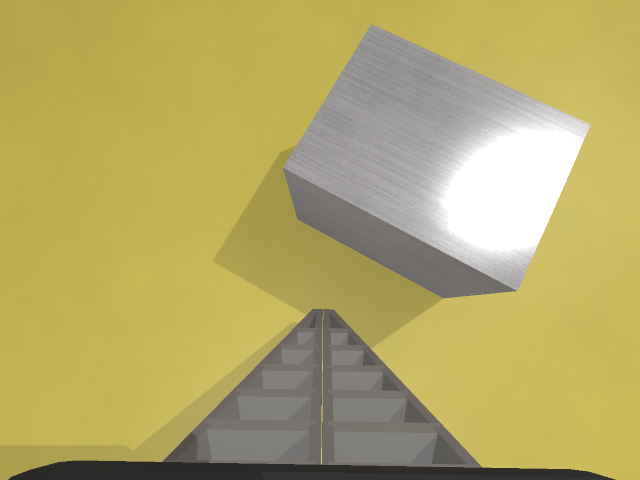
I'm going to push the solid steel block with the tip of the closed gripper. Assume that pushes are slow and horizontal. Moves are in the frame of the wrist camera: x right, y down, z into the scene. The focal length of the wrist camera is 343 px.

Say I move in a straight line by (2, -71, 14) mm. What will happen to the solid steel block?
It slides, and turns clockwise by about 40° (seen from above).

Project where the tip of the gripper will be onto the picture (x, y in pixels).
(327, 138)

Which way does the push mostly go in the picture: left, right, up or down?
up

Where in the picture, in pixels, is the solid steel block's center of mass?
(413, 181)
